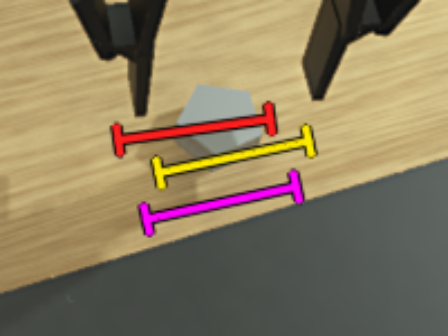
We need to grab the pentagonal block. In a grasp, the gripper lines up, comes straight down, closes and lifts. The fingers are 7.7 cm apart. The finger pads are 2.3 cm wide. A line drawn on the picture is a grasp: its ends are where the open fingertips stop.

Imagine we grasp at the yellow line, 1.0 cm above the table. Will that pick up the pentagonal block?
Yes
